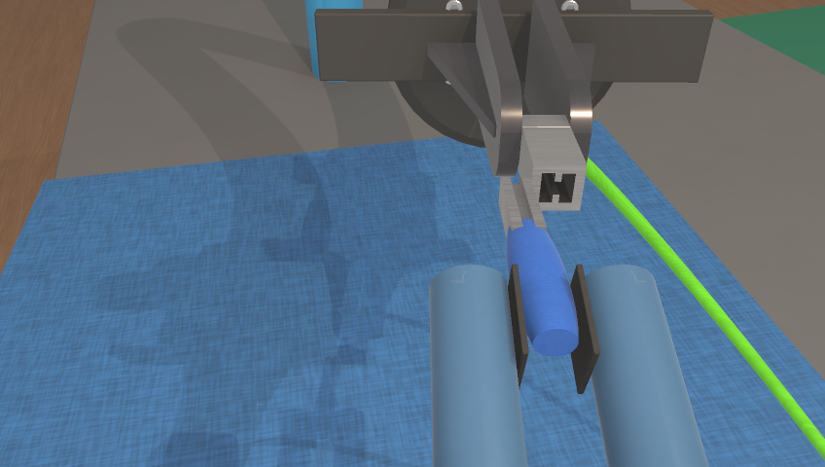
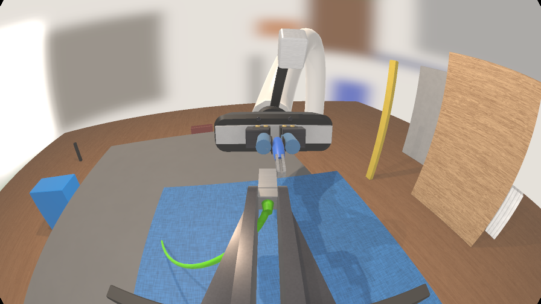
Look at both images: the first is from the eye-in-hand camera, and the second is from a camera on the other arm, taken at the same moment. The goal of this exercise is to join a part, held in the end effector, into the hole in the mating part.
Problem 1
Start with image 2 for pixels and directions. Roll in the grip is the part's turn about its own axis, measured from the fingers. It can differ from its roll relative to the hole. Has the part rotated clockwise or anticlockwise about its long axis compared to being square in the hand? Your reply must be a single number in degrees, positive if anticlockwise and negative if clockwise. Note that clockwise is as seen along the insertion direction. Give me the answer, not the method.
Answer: 0
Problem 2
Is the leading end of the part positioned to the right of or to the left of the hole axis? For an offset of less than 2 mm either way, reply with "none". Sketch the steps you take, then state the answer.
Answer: Tip at [281, 174], hole at [267, 175]
Gap along the axis ≈ 0.2 mm
Pushed straight in, it lands at [281, 175]
Its miss has a component of 13.7 px to the right
Scale that way ≈ 1.62 px/mm
Offset = 13.7 / 1.62 = 8.5 mm
So: right
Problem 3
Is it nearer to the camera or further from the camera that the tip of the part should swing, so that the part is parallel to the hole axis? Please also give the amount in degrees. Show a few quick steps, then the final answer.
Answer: Tip at [281, 174]
30 mm back along its center line: [278, 149]
If it were straight, that would be at [278, 150]
The difference has a component of 0.9 px nearer to the camera
At about 1.15 px/mm, that's 0.9 / 1.15 = 0.8 mm
Its tail end leans asin(0.8 / 30) = 2° that way, so its tip points further from the camera
So: nearer, 2°
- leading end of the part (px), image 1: [513, 187]
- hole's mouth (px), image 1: [557, 188]
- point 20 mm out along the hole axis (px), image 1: [576, 246]
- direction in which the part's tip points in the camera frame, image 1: [0.00, -0.53, 0.85]
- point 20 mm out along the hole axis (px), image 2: [267, 157]
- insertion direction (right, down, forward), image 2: [0.01, 0.52, -0.86]
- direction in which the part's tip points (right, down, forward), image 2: [0.03, 0.54, -0.84]
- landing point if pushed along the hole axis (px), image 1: [513, 187]
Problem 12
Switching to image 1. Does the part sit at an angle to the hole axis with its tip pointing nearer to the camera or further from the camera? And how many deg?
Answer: further, 1°
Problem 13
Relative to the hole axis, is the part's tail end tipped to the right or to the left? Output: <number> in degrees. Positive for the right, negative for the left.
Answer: 1
